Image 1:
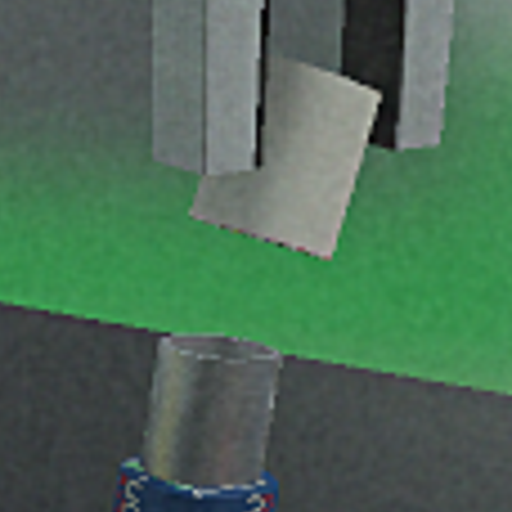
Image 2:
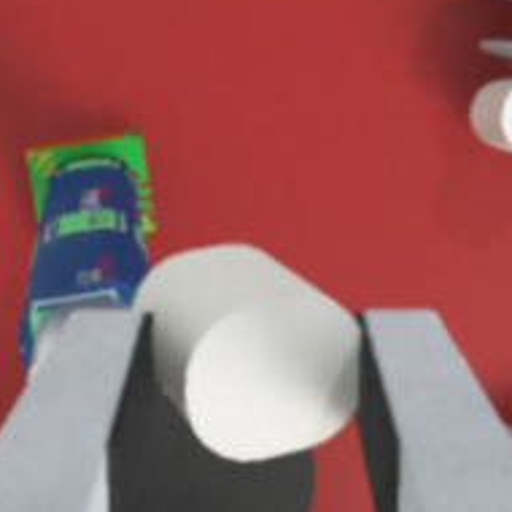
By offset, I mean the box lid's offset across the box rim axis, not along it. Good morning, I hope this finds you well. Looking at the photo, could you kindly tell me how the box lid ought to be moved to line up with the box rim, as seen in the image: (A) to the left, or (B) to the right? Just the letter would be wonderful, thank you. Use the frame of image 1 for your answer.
A

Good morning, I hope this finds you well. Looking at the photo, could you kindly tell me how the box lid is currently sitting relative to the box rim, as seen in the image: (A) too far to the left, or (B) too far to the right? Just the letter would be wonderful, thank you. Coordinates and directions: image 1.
B

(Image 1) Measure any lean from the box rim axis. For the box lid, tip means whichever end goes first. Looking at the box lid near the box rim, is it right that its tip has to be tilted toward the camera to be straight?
No

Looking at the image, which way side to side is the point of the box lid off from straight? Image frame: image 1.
Left

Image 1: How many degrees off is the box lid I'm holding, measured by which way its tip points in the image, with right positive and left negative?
-8.3°

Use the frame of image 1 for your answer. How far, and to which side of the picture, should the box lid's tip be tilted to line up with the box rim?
8.3° to the right

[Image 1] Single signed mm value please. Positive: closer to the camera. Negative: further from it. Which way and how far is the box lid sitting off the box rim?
-20.2

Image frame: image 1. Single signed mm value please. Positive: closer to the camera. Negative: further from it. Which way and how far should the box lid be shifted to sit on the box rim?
20.2
